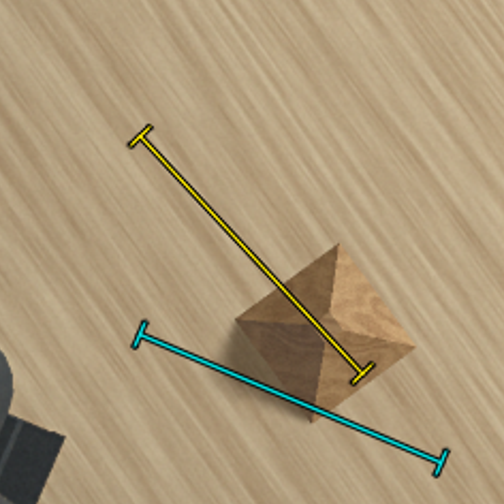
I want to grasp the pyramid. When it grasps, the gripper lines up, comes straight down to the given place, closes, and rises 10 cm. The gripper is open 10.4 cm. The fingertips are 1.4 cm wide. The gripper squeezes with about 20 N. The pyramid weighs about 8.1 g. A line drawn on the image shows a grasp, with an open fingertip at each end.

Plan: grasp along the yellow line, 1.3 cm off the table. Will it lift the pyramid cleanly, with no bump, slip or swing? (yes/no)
no
